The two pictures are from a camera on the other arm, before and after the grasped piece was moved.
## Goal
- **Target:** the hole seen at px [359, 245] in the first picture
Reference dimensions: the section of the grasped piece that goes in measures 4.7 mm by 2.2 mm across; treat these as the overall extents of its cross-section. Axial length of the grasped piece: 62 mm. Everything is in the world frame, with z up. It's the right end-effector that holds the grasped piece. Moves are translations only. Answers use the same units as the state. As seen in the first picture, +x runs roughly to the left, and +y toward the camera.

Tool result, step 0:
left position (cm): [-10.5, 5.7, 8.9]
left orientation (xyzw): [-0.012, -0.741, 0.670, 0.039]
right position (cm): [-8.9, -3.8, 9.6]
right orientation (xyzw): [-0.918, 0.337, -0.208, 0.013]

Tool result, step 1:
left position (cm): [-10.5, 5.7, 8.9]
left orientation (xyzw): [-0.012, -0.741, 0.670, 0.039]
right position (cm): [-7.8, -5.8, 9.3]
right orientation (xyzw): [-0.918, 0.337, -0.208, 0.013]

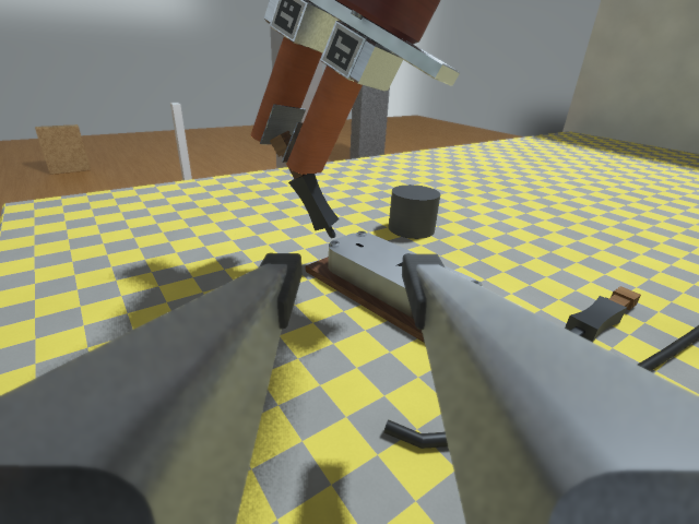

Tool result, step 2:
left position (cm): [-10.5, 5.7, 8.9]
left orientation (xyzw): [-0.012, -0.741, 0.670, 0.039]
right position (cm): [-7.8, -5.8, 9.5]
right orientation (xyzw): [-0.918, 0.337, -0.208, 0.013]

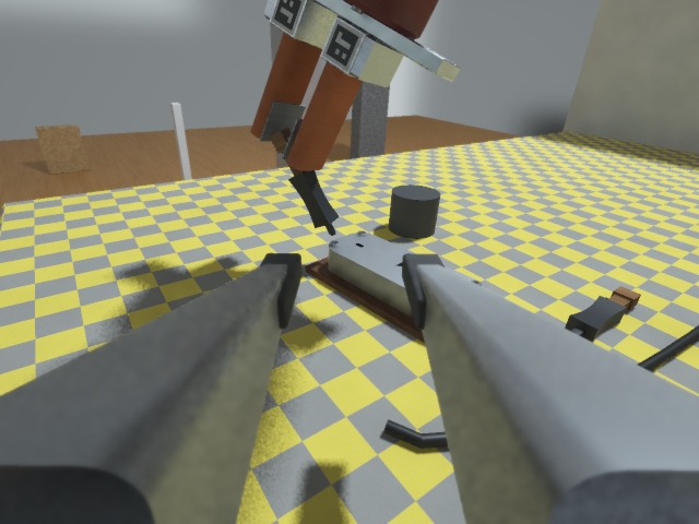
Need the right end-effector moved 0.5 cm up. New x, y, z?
[-7.8, -5.8, 10.0]
